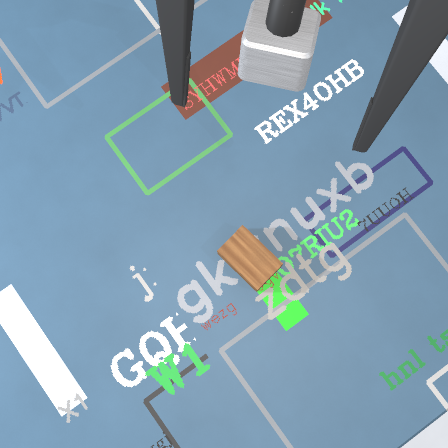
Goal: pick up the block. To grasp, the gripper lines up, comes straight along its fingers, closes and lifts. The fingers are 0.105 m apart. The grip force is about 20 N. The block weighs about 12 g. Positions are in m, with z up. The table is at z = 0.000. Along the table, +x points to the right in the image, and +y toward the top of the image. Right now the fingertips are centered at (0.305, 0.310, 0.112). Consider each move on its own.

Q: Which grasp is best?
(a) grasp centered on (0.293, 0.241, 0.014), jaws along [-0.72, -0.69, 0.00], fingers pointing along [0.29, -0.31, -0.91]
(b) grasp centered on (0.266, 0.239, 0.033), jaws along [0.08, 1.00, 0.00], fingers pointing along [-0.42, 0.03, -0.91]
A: (a)
